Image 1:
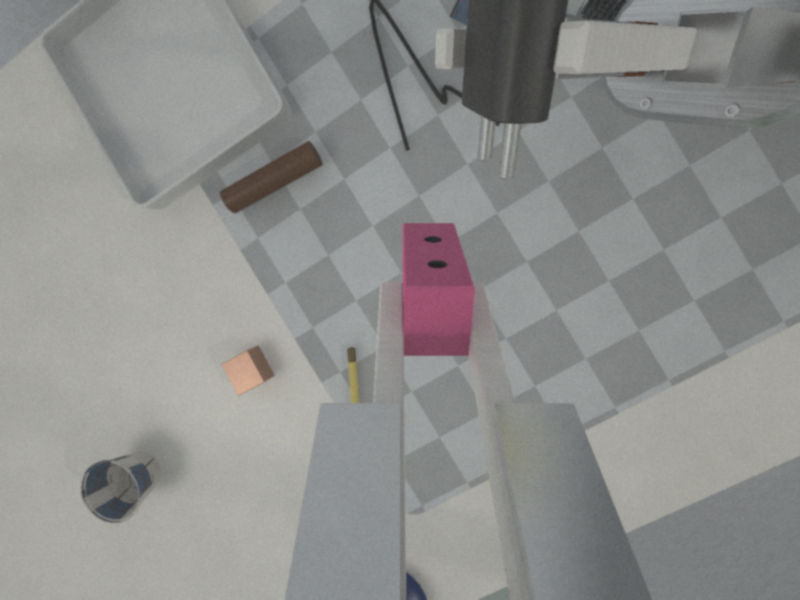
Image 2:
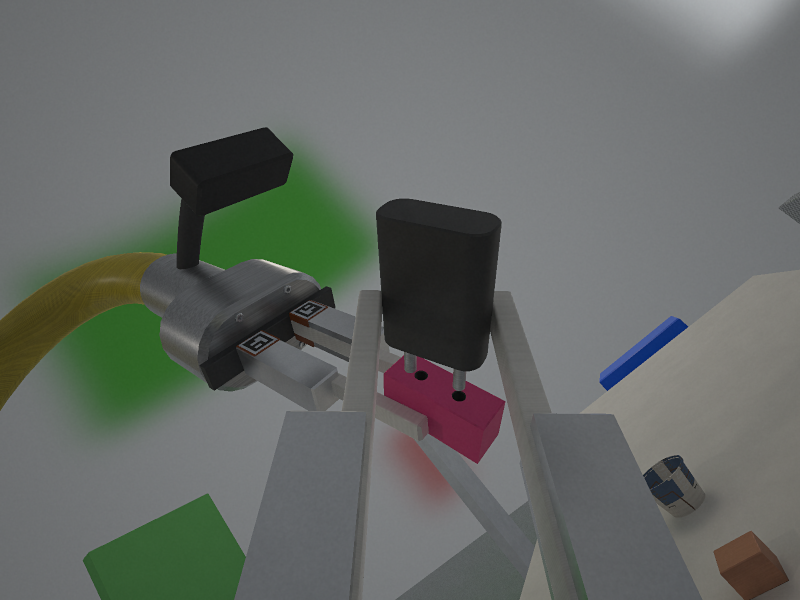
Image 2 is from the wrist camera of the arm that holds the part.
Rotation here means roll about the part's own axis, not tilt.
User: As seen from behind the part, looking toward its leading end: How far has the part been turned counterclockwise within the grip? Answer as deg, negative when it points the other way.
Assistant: -28
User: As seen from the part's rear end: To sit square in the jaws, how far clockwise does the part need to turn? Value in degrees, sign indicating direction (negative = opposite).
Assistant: -28
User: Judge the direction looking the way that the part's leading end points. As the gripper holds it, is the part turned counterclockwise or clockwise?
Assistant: Clockwise
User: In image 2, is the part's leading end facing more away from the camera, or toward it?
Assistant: Away
